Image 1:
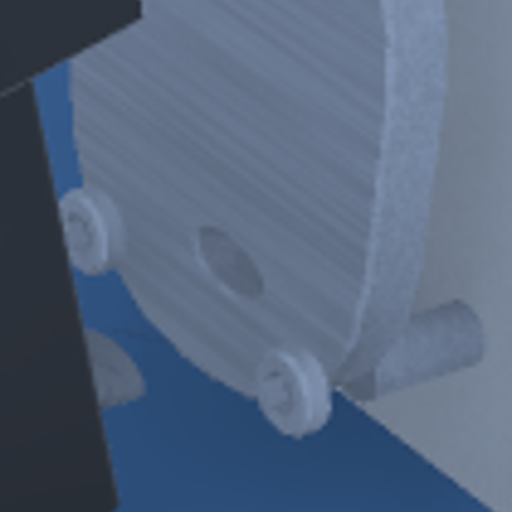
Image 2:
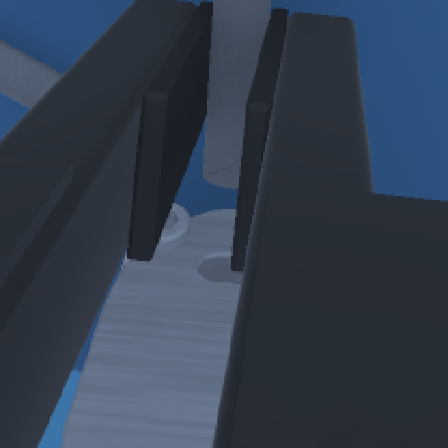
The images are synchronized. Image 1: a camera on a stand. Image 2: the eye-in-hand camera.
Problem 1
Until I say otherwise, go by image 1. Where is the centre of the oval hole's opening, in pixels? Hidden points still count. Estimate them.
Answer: [227, 265]
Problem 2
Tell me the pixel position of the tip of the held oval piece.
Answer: [113, 364]
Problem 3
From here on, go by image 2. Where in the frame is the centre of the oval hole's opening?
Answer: [227, 267]
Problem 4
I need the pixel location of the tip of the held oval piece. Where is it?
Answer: [230, 177]
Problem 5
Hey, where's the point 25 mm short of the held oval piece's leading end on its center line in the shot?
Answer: [240, 19]
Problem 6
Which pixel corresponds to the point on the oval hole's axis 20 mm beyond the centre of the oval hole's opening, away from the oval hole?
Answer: [236, 144]
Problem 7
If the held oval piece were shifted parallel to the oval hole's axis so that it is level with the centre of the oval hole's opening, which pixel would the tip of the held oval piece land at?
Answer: [226, 236]
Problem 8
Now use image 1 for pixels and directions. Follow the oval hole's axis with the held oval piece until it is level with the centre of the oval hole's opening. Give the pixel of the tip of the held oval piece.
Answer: [229, 327]
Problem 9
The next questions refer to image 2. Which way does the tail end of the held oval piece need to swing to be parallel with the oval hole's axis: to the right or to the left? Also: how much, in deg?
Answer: 0°
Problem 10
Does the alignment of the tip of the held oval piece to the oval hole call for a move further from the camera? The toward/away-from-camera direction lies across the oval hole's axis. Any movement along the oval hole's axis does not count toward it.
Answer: no
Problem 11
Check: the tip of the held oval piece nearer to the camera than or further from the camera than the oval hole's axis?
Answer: further
